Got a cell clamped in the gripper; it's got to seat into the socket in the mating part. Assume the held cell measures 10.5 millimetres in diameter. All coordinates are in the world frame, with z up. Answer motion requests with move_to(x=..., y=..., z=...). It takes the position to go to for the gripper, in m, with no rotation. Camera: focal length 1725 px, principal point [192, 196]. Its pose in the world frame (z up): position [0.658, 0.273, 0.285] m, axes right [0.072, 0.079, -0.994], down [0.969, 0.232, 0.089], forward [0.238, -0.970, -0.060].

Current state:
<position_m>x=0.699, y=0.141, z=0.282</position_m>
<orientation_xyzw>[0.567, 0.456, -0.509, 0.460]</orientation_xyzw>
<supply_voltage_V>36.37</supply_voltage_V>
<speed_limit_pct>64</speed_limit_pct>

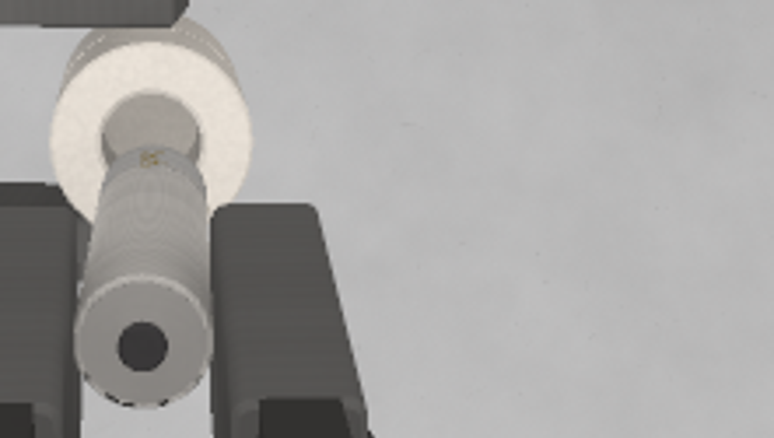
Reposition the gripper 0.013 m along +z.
move_to(x=0.699, y=0.141, z=0.295)
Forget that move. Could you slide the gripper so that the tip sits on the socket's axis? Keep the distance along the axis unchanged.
move_to(x=0.699, y=0.141, z=0.282)
